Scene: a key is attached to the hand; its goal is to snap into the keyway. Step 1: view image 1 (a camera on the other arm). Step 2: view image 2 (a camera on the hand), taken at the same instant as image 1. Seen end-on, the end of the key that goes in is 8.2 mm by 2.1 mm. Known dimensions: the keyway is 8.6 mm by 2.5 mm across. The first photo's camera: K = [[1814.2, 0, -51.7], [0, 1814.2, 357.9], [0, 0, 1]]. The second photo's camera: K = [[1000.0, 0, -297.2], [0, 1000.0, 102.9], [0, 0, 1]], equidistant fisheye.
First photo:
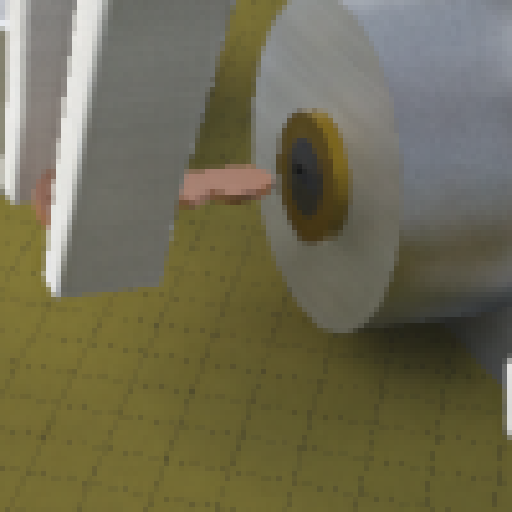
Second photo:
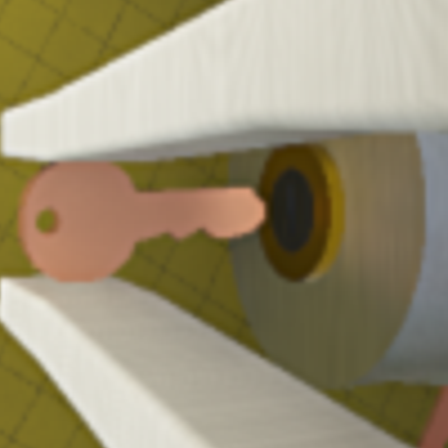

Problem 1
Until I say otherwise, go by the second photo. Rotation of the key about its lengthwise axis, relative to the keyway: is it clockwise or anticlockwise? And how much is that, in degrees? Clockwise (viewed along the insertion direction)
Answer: Unclear from this view: probably between 19° clockwise and 12° anticlockwise. A closer look or another angle would help.
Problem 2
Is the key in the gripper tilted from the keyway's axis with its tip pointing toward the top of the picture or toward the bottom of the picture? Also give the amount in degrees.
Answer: 0°
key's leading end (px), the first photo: (271, 181)
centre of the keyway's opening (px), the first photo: (305, 177)
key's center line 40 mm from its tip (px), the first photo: (55, 207)
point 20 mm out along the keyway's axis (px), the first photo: (199, 190)
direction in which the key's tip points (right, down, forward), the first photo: [0.97, -0.13, 0.22]
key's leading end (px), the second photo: (260, 212)
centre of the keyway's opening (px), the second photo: (291, 210)
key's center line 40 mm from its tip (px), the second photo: (41, 220)
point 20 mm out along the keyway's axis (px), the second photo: (191, 215)
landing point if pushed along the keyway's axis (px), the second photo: (292, 210)
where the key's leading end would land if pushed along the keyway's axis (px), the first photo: (305, 177)
